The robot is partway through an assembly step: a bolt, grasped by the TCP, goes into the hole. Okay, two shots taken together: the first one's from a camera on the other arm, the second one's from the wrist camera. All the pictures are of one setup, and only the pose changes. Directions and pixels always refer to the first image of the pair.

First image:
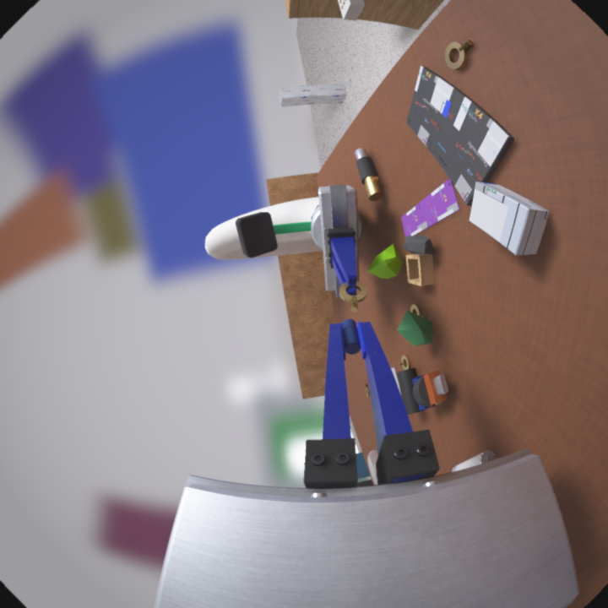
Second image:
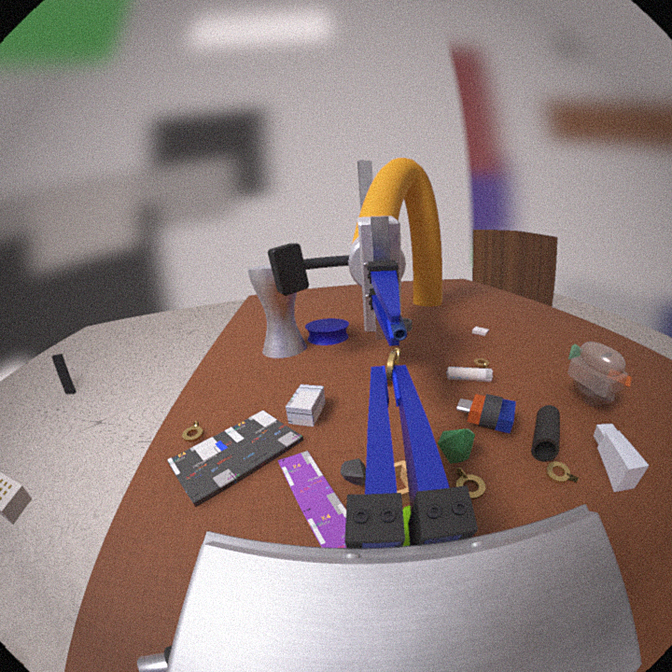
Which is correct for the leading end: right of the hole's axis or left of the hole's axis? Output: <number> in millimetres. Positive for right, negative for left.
+5
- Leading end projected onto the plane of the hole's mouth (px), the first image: [356, 320]
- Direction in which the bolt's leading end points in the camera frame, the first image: [-0.07, 0.76, -0.65]

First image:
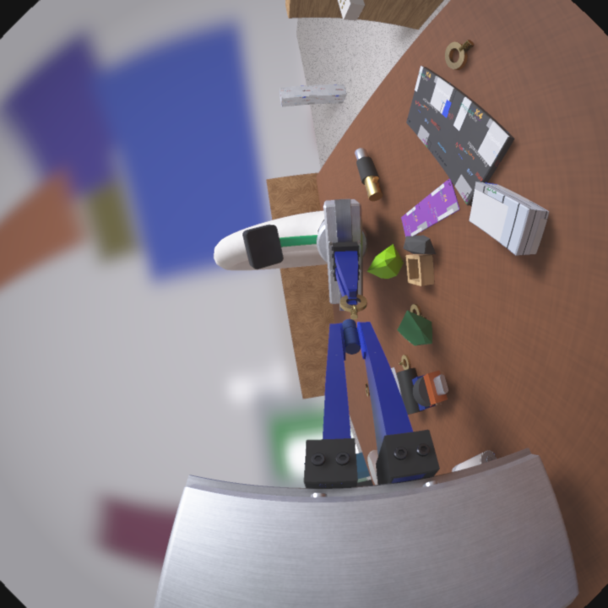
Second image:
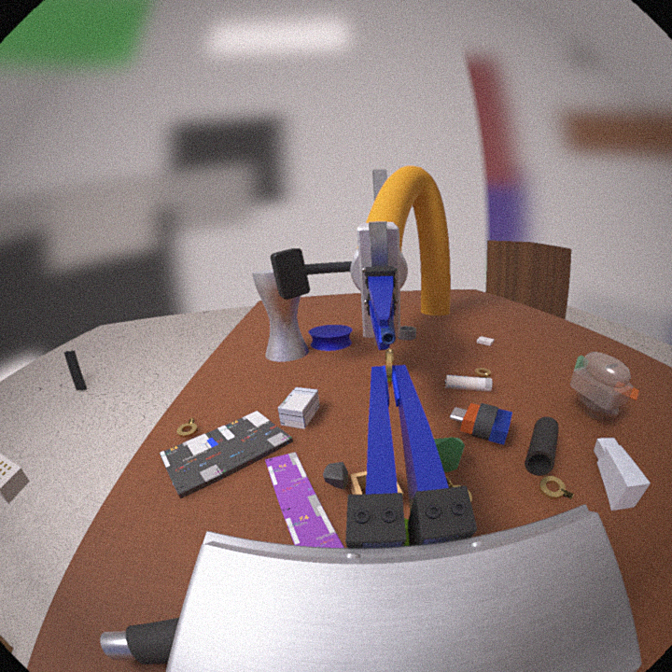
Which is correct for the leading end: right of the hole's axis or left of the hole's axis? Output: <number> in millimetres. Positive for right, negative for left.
+4
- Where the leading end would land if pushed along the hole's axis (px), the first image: [355, 324]
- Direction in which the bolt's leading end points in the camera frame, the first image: [-0.12, 0.58, -0.81]

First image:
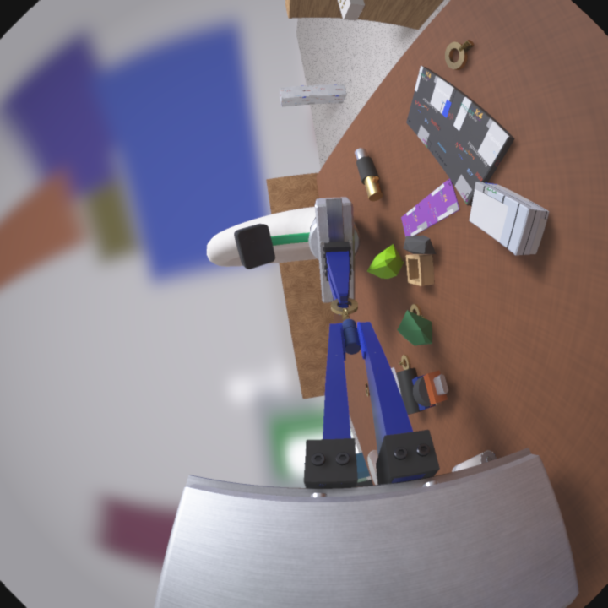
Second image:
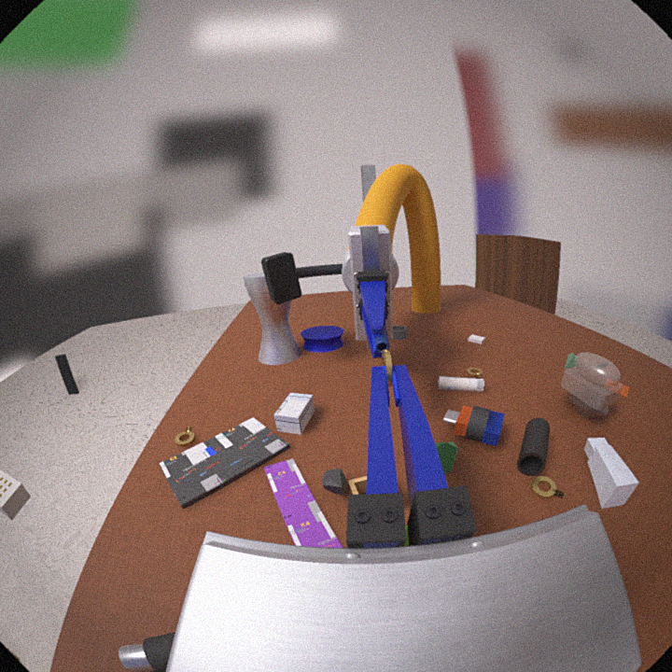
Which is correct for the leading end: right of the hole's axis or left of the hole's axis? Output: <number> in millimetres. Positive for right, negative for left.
-1
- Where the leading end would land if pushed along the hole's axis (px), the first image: [347, 326]
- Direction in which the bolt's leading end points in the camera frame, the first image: [-0.07, 0.52, -0.85]

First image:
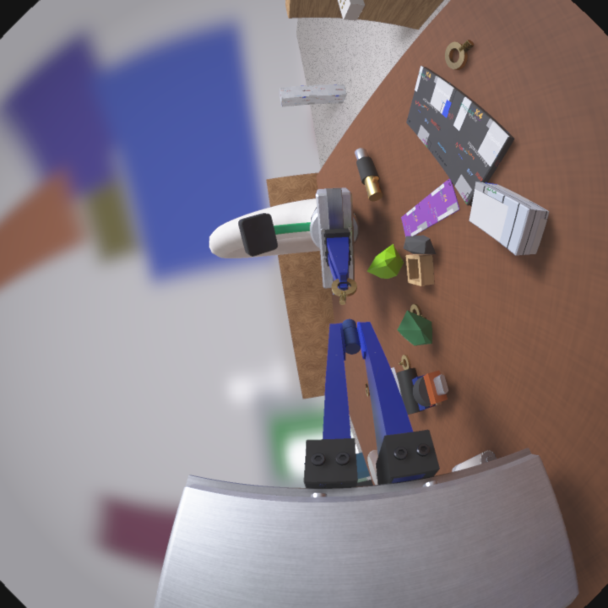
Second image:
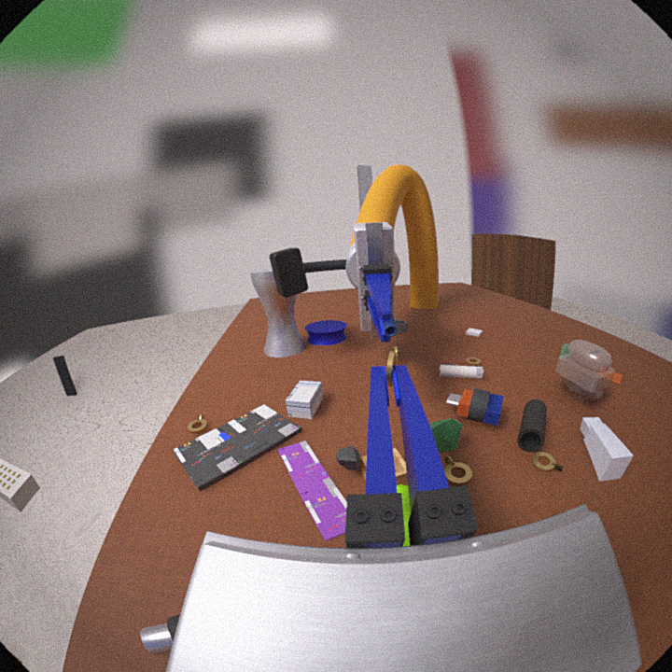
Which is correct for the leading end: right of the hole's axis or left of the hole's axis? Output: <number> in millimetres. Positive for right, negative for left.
-2
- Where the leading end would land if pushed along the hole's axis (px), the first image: [345, 324]
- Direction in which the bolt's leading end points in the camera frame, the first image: [-0.18, 0.73, -0.66]

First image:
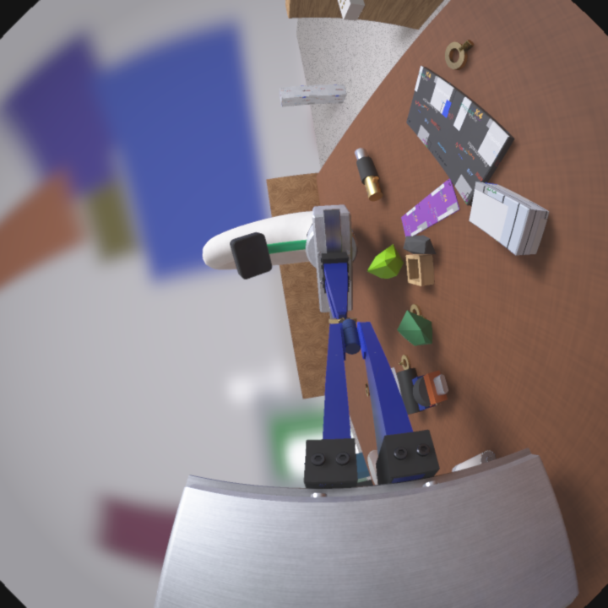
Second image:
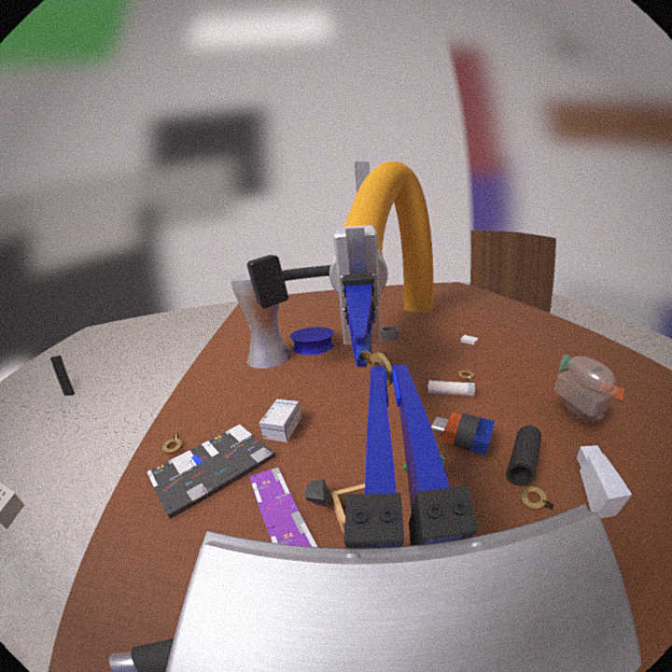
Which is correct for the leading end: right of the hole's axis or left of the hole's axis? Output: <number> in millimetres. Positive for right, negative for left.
-4
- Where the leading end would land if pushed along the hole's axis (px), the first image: [342, 325]
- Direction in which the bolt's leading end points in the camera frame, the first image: [-0.19, 0.04, -0.98]
